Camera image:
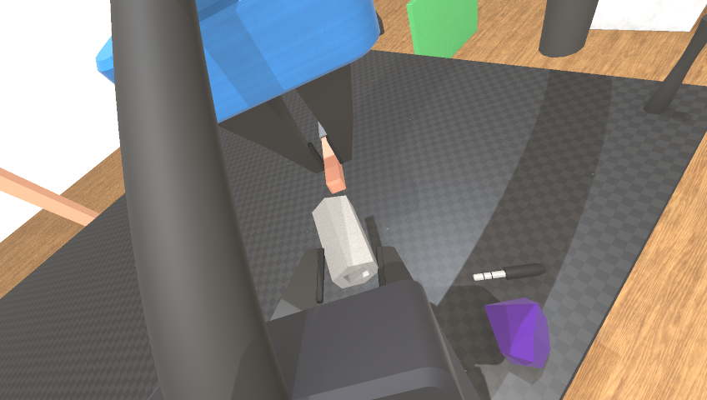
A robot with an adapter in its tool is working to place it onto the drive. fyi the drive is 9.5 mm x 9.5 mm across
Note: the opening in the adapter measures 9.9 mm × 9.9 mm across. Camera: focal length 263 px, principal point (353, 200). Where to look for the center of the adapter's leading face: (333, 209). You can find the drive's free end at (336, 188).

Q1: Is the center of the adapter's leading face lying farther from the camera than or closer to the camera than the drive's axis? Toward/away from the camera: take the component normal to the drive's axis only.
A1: closer
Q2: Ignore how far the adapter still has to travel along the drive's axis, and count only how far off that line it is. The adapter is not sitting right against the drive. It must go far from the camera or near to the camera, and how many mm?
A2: Far from the camera, by 5.3 mm.
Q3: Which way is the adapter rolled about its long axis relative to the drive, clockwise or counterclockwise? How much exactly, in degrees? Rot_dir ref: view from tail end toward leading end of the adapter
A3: counterclockwise, 1°
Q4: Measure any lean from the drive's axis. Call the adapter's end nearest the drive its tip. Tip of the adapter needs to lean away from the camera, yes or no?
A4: Yes
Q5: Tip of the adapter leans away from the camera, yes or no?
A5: No
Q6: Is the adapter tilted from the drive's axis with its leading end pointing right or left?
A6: left
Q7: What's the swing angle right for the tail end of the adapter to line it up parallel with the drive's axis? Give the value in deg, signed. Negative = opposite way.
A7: -10
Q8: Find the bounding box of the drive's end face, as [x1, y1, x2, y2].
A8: [327, 181, 344, 194]
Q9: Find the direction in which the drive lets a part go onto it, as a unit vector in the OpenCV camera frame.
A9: [-0.14, -0.70, 0.70]
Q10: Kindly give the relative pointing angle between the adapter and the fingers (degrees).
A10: 17°
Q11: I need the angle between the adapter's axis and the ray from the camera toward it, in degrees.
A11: 52°
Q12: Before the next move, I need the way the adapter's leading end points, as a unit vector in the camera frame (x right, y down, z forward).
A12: [-0.32, -0.72, 0.62]
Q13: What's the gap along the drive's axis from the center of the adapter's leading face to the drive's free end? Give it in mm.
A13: 22.0 mm
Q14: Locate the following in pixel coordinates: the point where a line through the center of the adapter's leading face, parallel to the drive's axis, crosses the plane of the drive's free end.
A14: (329, 182)
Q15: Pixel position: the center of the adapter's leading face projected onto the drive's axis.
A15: (340, 214)
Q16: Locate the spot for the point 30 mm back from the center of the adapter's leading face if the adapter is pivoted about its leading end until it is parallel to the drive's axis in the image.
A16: (338, 257)
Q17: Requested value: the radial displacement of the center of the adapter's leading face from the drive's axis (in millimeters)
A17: 6.4 mm
